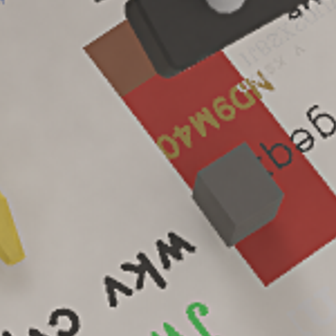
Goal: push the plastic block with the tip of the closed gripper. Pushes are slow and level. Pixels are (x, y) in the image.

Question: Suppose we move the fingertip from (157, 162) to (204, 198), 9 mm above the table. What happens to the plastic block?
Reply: It slides, and turns counterclockwise by about 10° (seen from above).
